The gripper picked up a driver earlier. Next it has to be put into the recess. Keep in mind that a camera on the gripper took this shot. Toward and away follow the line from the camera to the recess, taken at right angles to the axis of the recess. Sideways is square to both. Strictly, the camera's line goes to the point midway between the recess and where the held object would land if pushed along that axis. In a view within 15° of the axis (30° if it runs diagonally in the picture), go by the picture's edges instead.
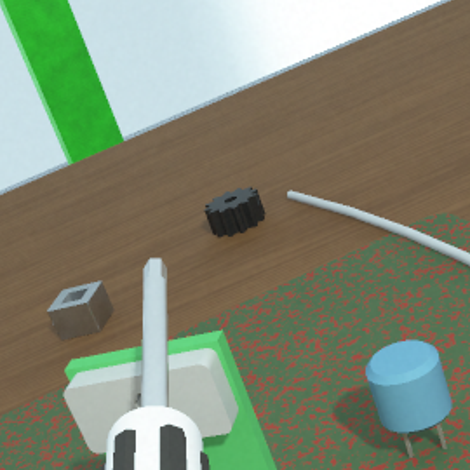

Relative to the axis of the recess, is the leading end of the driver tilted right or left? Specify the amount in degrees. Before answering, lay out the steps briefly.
Leading end at (155, 267)
50 mm back along its center line: (155, 369)
If it were straight, that would be at (90, 369)
The difference has a component of 56.1 px right
At about 4.56 px/mm, that's 56.1 / 4.56 = 12.3 mm
Its tail end leans asin(12.3 / 50) = 14° that way, so its leading end points left
Answer: left, 14°
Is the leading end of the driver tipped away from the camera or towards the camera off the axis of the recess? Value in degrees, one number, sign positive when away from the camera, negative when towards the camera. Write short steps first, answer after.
Leading end at (155, 267)
50 mm back along its center line: (155, 369)
If it were straight, that would be at (90, 369)
The difference has a component of 26.3 px towards the camera
At about 3.59 px/mm, that's 26.3 / 3.59 = 7.3 mm
Its tail end leans asin(7.3 / 50) = 8° that way, so its leading end points away from the camera
Answer: 8
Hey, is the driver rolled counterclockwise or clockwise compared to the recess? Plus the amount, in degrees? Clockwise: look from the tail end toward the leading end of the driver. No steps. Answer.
clockwise, 21°
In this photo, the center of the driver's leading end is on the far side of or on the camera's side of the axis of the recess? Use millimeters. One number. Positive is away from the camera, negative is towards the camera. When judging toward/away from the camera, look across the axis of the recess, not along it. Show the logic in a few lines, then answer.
Leading end at (155, 267), recess at (145, 402)
Gap along the axis ≈ 11.9 mm
Pushed straight in, it lands at (167, 247)
Its miss has a component of 145.6 px towards the camera
Scale that way ≈ 2.9 px/mm
Offset = 145.6 / 2.9 = 50.2 mm
Answer: -50.2
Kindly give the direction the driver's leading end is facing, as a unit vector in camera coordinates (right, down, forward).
[-0.04, -0.56, 0.83]
